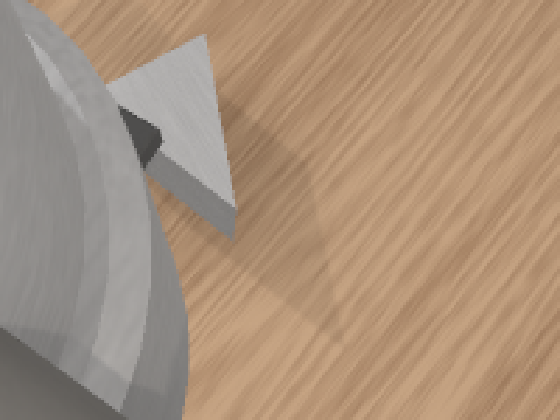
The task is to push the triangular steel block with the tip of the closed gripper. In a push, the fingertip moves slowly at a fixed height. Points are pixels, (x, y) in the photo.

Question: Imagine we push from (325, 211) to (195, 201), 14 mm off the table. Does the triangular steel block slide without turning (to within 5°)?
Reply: No
